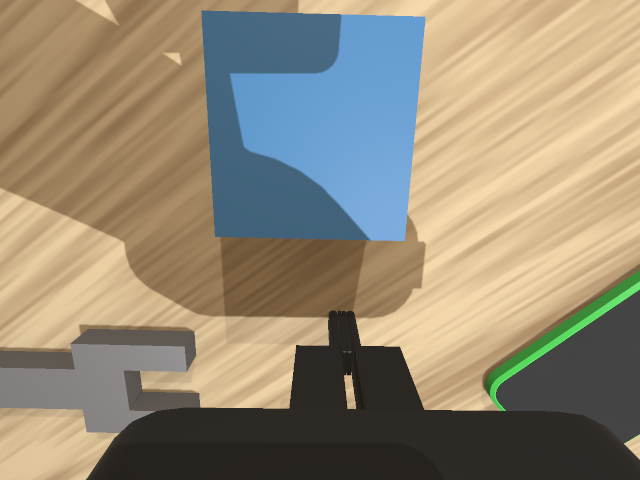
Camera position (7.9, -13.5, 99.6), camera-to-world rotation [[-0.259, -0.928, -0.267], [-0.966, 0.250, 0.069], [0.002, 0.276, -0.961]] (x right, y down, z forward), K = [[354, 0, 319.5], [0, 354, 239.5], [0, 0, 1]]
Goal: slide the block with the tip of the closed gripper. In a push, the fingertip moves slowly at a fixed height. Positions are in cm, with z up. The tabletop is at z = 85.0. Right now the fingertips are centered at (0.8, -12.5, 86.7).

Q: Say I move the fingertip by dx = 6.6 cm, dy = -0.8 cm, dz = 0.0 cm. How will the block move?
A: It slides along with almost no turn.
